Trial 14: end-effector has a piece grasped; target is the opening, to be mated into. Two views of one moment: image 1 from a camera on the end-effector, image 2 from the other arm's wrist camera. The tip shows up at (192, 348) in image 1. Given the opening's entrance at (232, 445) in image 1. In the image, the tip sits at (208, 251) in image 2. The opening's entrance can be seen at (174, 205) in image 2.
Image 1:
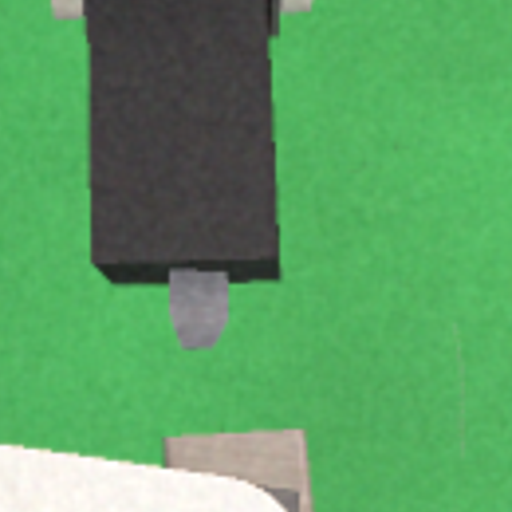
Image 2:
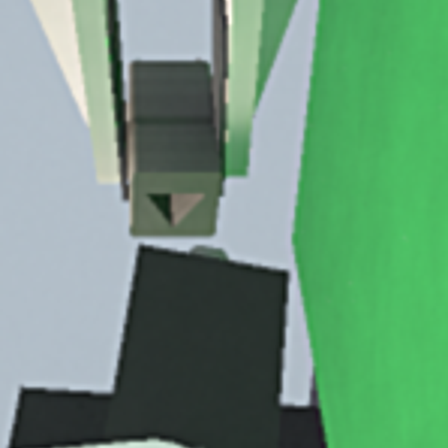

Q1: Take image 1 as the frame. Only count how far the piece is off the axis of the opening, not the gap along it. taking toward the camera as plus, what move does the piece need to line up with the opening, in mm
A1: +4 mm
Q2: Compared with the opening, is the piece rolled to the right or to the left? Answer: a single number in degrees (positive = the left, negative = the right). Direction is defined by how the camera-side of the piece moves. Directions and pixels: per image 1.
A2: 5
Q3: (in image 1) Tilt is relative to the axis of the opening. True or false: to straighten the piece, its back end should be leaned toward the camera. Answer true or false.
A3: false
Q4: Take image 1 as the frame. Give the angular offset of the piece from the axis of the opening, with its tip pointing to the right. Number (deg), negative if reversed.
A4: -3
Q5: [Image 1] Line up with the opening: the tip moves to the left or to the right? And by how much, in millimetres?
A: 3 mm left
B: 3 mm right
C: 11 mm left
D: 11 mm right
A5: B
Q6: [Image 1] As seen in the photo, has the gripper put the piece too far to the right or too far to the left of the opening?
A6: It has put it too far to the left.
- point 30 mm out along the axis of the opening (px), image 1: (206, 154)
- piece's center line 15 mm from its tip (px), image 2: (196, 350)
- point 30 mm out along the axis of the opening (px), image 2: (187, 394)
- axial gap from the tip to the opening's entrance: 11 mm
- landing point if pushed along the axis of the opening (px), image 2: (203, 190)
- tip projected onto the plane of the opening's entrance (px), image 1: (201, 455)
